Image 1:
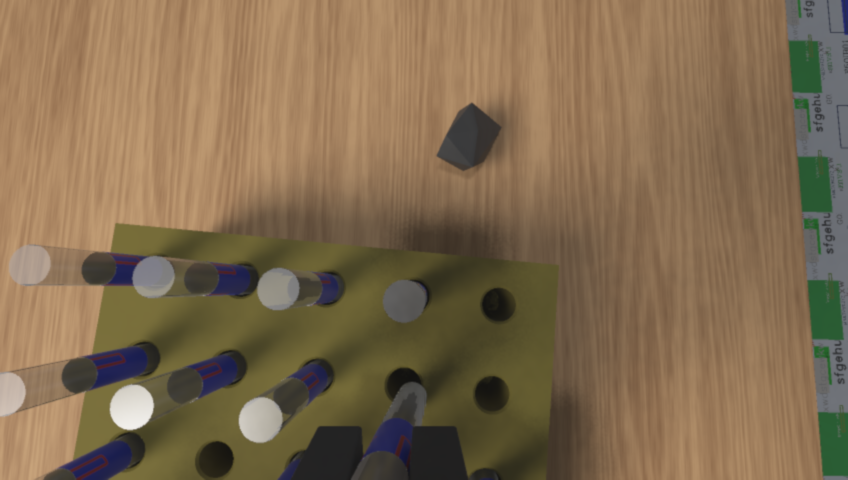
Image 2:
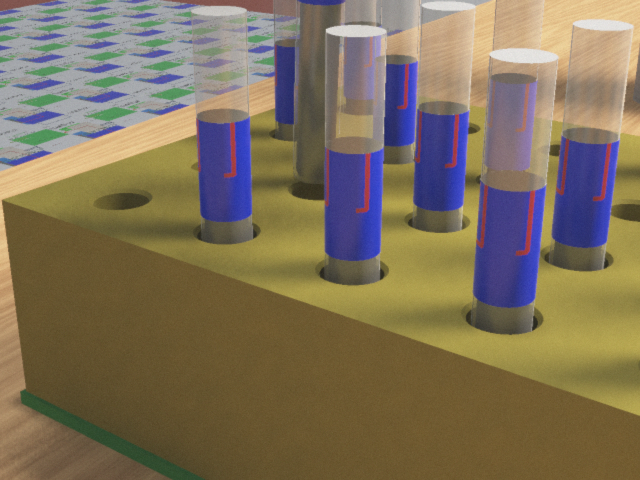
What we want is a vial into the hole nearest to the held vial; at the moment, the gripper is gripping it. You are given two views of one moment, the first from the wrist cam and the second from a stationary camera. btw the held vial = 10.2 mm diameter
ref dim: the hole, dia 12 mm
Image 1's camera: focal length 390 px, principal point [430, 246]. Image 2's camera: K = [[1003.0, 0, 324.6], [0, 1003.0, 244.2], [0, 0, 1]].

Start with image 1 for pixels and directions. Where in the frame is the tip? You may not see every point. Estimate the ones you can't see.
[412, 397]
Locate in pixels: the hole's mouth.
[403, 385]
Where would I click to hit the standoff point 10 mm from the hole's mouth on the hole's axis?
[401, 393]
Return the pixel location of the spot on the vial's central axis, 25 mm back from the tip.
[403, 420]
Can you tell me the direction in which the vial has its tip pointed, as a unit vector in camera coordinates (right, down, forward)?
[0.05, 0.12, 0.99]
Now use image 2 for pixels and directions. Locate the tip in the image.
[314, 176]
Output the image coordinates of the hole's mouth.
[318, 189]
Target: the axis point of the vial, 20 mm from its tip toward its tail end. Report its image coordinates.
[317, 91]
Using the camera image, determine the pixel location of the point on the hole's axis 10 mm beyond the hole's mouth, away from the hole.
[318, 146]
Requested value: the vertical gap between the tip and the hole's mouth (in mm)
1.6
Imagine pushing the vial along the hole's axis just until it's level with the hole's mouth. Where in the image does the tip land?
[314, 183]
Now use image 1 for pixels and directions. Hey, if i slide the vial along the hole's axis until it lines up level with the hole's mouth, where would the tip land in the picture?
[412, 395]
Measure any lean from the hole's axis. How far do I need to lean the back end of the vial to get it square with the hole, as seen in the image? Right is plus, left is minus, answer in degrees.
3°
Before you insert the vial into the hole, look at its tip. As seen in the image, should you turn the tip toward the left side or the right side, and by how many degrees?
The left side, 3 degrees
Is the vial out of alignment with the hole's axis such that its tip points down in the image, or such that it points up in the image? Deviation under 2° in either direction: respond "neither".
neither
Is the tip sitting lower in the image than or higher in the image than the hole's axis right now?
lower
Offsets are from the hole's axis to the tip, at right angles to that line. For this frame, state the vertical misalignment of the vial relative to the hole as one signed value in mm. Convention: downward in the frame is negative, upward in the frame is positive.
-3.4 mm
